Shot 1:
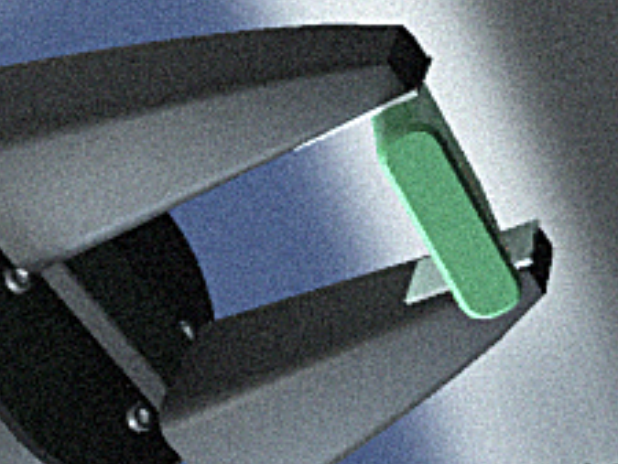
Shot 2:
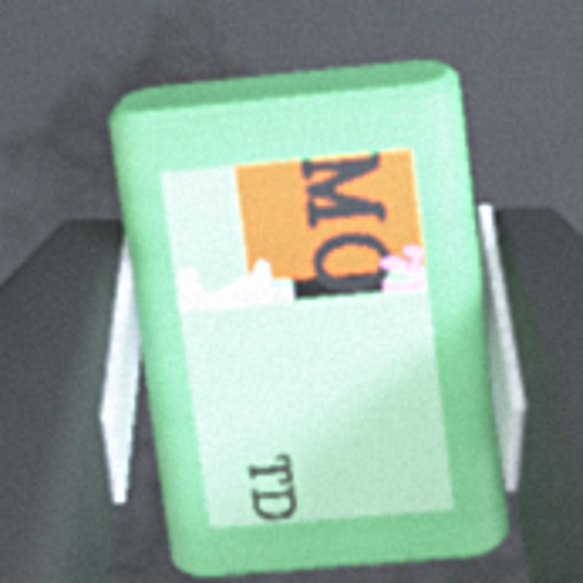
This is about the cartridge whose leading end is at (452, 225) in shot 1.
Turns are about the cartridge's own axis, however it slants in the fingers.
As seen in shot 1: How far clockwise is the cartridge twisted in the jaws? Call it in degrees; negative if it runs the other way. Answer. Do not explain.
4
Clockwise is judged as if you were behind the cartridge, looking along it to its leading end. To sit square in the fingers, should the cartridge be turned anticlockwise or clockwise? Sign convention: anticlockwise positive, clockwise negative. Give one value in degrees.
-4
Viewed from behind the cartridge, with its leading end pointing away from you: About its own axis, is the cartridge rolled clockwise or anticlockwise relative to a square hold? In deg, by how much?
4° anticlockwise
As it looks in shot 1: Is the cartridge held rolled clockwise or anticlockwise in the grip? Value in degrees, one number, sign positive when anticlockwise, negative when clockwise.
-4
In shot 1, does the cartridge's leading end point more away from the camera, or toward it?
toward
